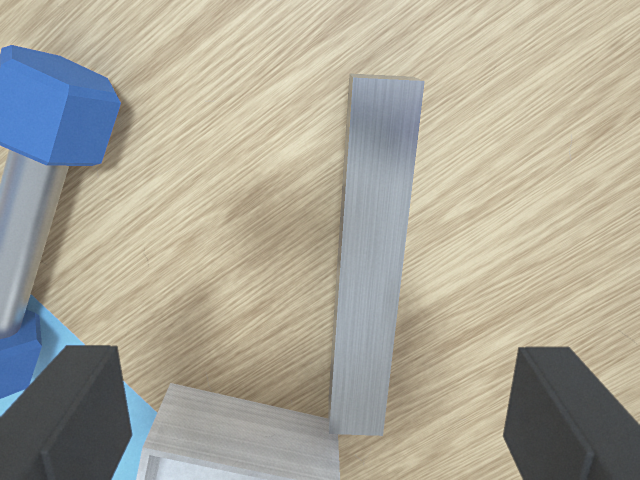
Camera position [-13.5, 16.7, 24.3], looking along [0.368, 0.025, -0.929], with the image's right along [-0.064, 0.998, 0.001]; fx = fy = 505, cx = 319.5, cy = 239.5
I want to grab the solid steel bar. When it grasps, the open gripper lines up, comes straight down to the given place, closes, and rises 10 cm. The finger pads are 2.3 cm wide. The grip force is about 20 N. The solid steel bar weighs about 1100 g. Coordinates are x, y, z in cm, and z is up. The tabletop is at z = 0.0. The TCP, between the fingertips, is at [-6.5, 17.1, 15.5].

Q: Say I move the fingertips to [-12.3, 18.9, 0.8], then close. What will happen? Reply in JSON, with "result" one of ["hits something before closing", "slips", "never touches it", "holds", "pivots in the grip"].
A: {"result": "pivots in the grip"}
